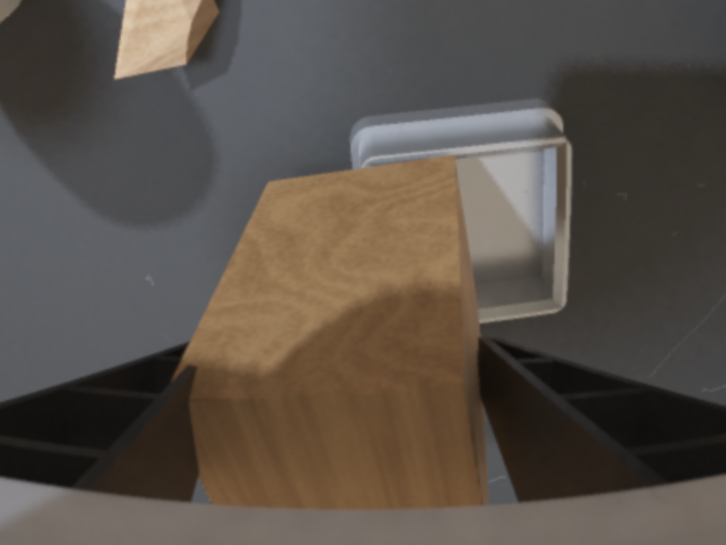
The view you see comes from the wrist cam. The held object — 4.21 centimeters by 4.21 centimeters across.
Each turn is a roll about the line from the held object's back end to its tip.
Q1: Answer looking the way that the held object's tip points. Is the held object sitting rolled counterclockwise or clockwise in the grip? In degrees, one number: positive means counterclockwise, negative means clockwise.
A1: 13

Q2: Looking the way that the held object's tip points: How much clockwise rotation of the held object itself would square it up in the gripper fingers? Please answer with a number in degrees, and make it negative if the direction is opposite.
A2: 13

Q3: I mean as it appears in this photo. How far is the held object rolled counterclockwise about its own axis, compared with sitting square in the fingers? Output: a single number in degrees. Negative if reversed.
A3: 13

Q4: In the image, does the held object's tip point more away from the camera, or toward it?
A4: Away
